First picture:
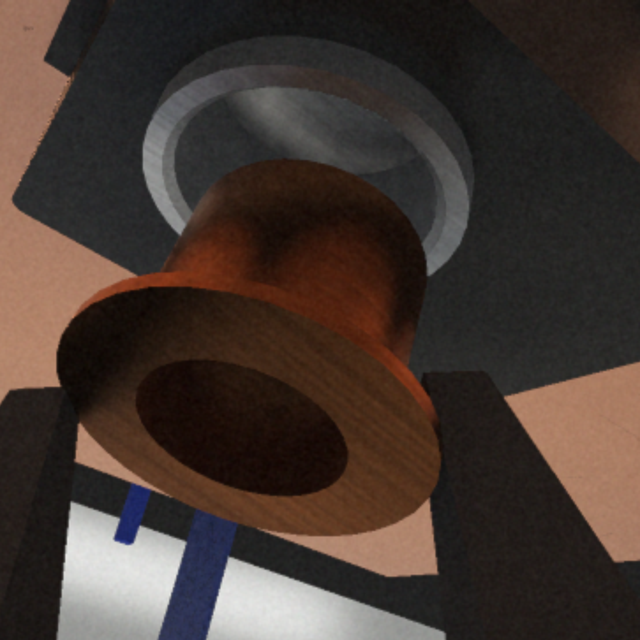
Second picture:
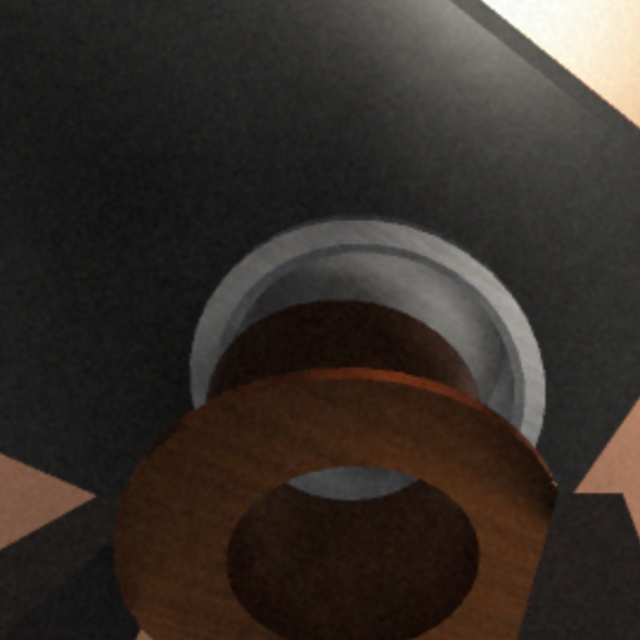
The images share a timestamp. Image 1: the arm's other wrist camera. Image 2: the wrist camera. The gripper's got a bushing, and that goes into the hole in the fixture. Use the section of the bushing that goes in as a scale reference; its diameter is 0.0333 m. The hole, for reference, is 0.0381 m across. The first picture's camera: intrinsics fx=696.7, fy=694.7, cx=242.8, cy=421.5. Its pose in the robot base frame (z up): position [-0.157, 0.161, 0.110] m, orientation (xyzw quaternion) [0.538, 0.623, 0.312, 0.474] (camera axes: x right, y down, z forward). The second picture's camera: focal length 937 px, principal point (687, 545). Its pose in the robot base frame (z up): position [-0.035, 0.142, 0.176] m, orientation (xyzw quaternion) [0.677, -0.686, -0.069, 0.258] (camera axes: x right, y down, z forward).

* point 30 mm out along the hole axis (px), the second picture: (370, 478)
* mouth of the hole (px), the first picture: (299, 205)

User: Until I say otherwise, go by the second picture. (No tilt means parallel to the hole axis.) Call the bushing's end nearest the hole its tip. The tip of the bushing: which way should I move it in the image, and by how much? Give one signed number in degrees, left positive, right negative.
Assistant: -5.3°
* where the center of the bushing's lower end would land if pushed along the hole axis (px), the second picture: (354, 396)
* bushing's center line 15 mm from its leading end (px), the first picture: (273, 346)
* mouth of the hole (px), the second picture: (377, 395)
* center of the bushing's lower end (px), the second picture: (350, 420)
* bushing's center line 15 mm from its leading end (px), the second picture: (354, 488)

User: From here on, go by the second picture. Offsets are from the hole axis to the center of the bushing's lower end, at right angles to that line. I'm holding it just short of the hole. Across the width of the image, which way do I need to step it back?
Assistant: To the right.

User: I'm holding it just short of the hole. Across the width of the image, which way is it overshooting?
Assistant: To the left.
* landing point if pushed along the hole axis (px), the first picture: (319, 209)

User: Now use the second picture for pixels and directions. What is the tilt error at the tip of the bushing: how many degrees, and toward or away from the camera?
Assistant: 11.9° toward the camera
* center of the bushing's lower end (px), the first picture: (303, 267)
